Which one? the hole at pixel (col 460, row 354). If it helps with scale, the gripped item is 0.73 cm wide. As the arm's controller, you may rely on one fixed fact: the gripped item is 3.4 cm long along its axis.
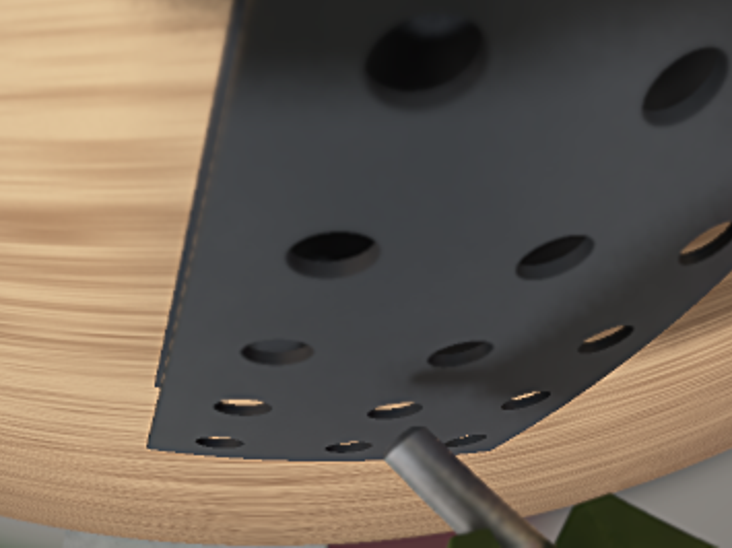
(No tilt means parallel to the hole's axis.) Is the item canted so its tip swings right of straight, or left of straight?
Left

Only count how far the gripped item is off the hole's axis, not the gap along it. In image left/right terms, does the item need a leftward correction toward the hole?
No
